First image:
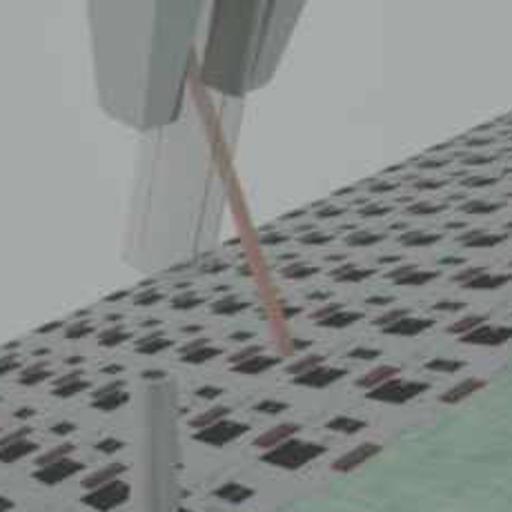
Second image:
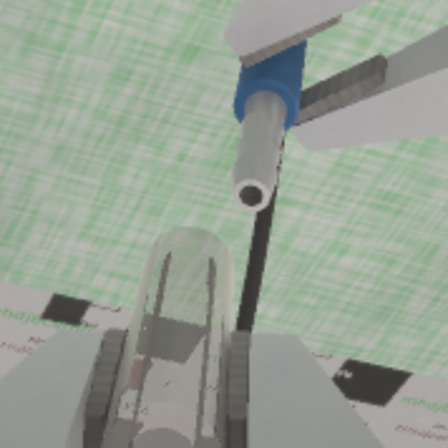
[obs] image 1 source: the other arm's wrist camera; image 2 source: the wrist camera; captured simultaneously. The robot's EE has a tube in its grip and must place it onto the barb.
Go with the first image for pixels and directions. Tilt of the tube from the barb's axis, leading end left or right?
Left
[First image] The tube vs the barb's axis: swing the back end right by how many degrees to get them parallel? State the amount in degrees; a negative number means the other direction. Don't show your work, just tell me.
-9.5
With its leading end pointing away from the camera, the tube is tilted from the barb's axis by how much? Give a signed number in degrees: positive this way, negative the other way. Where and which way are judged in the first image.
13.9
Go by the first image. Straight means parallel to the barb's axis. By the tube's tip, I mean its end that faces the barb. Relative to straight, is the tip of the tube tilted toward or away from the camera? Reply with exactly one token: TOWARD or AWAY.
AWAY
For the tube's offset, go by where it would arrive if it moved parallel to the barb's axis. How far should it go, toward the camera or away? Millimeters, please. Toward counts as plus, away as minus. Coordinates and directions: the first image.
+7.7 mm
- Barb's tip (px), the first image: (153, 374)
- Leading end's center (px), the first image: (166, 257)
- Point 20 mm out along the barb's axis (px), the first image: (151, 225)
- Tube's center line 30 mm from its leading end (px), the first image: (203, 54)
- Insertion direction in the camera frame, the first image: [0.00, 0.99, 0.12]
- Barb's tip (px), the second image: (251, 195)
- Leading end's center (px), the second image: (189, 271)
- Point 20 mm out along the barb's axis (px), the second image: (235, 287)
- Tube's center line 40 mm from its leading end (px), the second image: (167, 421)
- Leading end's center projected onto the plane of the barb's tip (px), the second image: (202, 211)
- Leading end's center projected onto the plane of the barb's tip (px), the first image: (167, 352)
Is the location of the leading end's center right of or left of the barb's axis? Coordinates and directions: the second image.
Left
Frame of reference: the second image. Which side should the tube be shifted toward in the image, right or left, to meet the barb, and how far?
Right, 6.6 mm
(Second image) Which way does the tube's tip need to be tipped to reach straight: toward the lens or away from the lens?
Toward the lens, by 16.6°.
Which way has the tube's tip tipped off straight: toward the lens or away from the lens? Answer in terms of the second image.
Away from the lens, by 16.6°.
